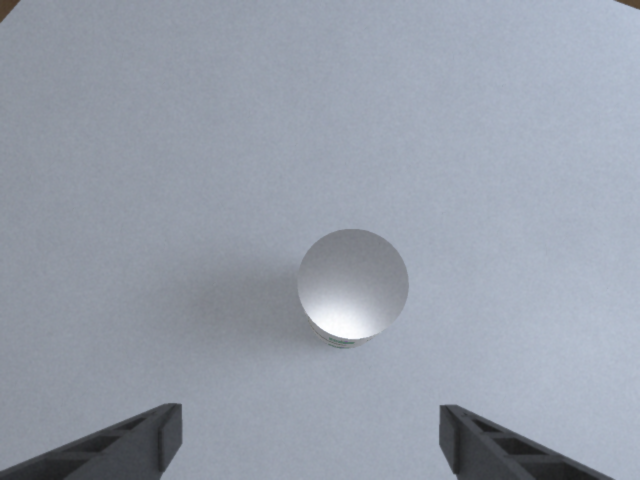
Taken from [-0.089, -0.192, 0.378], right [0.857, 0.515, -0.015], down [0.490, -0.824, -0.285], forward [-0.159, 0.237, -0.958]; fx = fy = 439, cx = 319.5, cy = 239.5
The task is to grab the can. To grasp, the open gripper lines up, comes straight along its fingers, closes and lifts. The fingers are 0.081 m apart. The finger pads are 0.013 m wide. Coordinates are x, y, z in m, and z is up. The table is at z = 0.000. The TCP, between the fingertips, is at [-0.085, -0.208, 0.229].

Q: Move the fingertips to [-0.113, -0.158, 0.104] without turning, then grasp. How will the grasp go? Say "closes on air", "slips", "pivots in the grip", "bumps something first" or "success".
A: bumps something first

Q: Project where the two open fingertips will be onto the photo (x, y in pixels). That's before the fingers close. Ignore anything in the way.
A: [256, 300] and [385, 301]

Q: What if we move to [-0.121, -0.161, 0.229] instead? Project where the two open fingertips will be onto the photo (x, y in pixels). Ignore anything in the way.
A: [179, 245] and [408, 245]

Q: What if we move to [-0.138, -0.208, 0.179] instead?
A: [122, 344] and [304, 345]
